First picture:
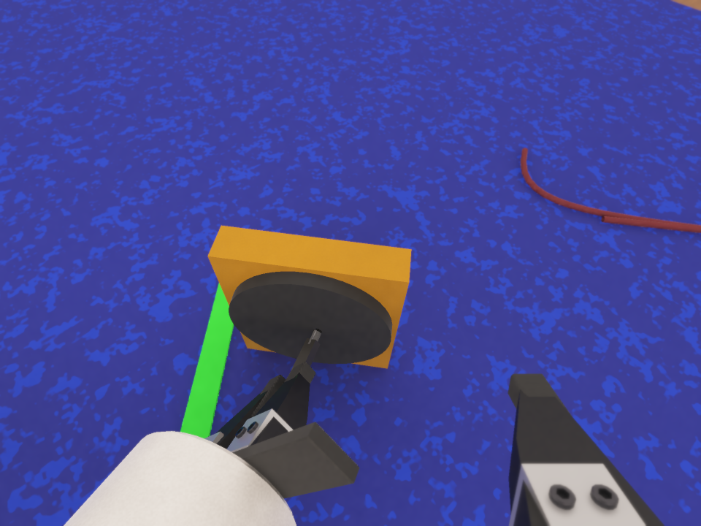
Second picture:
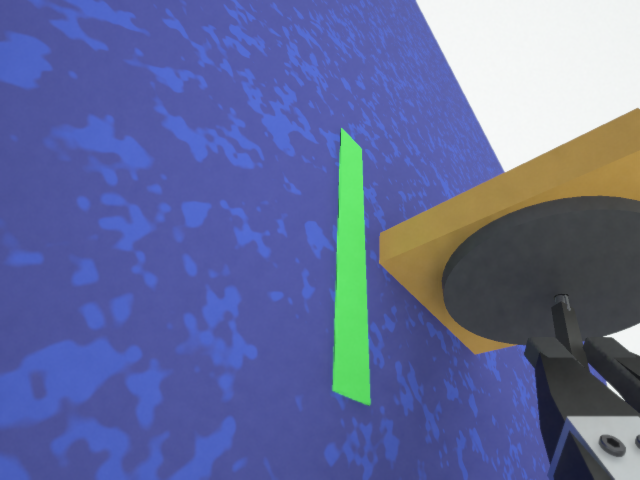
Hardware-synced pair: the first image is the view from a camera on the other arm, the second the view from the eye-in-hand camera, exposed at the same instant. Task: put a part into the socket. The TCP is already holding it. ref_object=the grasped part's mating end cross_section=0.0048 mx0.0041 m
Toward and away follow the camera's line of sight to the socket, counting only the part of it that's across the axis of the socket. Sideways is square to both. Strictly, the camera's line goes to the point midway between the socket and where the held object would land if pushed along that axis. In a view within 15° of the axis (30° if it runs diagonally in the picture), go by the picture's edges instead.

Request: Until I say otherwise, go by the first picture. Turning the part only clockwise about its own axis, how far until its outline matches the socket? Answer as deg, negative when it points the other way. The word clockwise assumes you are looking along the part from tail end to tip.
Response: +27

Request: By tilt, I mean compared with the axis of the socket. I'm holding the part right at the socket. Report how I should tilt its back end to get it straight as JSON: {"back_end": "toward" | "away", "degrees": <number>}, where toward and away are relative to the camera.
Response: {"back_end": "toward", "degrees": 7}

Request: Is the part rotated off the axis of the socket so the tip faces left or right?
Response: Right

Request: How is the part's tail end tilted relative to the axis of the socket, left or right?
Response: Left

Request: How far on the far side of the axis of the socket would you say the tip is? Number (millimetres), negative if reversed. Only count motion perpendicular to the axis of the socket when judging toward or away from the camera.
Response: 0.0

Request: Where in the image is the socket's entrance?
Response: (317, 331)

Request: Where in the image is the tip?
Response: (317, 332)

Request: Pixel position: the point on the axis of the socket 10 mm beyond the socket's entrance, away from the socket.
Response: (313, 348)

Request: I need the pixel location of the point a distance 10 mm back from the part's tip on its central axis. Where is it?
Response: (309, 349)

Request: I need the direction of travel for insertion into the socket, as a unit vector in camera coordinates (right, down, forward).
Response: [0.14, -0.80, 0.59]

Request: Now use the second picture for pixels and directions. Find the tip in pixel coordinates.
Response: (560, 298)

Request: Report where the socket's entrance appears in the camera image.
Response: (559, 297)

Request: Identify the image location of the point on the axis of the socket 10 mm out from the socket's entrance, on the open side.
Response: (568, 318)

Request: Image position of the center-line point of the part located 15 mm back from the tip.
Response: (566, 327)

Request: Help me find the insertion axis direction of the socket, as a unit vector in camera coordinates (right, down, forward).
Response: [0.13, -0.71, 0.69]

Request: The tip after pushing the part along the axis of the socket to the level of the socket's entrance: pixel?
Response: (560, 297)

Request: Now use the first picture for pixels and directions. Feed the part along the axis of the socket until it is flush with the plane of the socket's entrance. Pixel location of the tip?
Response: (317, 331)
